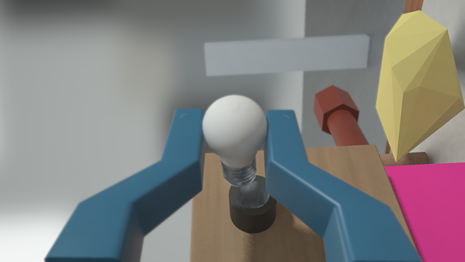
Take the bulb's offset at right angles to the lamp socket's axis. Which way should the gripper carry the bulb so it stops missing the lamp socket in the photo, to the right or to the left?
It should carry it to the right.
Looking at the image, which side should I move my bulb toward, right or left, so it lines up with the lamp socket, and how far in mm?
Right, 4.7 mm
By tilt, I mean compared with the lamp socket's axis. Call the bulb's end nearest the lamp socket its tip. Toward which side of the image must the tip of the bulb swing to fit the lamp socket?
Left
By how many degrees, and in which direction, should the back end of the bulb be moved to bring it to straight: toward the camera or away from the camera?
4°, away from the camera
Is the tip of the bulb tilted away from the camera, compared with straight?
Yes
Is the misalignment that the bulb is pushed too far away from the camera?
No
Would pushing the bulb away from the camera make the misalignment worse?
No
